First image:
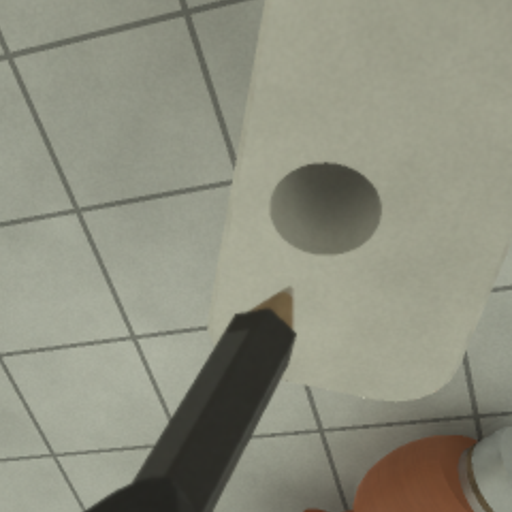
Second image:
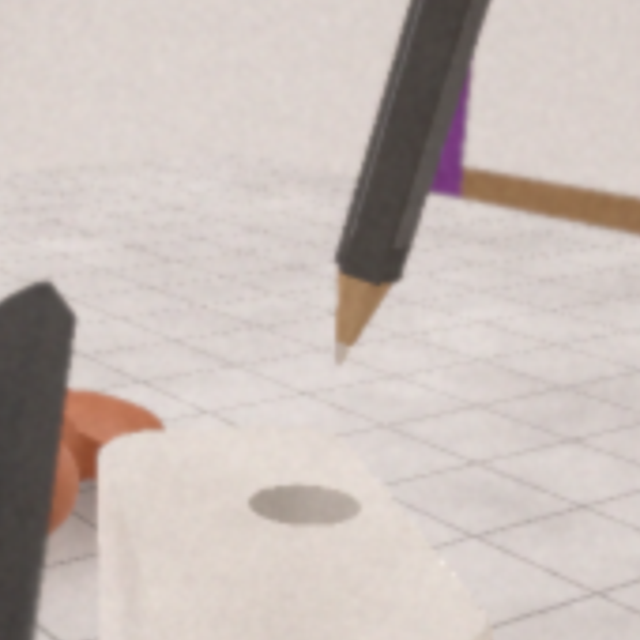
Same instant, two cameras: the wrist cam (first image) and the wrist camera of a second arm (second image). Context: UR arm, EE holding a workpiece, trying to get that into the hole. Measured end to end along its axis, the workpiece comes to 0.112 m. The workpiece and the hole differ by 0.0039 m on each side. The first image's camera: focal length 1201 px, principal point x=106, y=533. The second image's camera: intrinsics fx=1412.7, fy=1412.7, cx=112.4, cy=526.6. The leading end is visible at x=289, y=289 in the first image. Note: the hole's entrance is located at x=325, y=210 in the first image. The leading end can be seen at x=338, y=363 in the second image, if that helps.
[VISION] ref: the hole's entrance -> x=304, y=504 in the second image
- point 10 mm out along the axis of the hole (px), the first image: x=318, y=249
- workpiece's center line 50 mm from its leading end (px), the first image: x=183, y=479
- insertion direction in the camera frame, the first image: [0.22, -0.77, 0.60]
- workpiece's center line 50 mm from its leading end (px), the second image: x=439, y=35
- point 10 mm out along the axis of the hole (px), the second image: x=307, y=446
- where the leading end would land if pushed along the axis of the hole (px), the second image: x=328, y=510
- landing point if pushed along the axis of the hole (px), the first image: x=308, y=191
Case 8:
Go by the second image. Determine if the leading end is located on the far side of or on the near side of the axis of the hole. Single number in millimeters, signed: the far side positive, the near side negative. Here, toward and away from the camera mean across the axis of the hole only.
-2
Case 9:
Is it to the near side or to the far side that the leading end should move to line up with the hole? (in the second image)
far side
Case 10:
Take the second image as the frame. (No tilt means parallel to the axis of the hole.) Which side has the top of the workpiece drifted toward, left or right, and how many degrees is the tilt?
Right, 12°
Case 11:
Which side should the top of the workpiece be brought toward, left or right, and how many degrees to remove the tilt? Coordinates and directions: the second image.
Left, 12°
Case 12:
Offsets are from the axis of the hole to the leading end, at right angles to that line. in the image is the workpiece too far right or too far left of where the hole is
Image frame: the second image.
too far right
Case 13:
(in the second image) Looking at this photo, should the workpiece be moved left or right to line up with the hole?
It should be moved left.
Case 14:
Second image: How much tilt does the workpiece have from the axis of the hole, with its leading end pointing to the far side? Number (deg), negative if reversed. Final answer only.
+7
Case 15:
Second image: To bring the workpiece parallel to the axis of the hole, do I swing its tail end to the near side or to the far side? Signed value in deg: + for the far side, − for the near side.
+7
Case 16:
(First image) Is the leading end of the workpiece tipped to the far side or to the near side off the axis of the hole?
far side
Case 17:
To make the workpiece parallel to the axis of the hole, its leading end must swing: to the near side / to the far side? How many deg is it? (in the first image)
near side, 11°
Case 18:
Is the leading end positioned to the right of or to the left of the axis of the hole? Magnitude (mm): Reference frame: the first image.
left, 3 mm
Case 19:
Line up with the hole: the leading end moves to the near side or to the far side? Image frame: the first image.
far side
